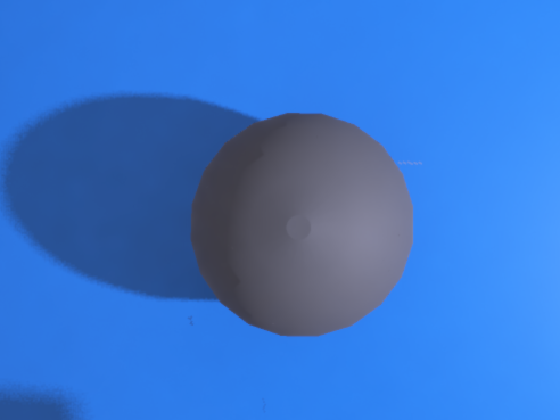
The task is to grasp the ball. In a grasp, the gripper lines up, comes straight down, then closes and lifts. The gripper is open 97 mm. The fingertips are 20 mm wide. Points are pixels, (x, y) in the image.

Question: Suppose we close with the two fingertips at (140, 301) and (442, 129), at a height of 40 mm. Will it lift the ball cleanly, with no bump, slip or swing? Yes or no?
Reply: Yes
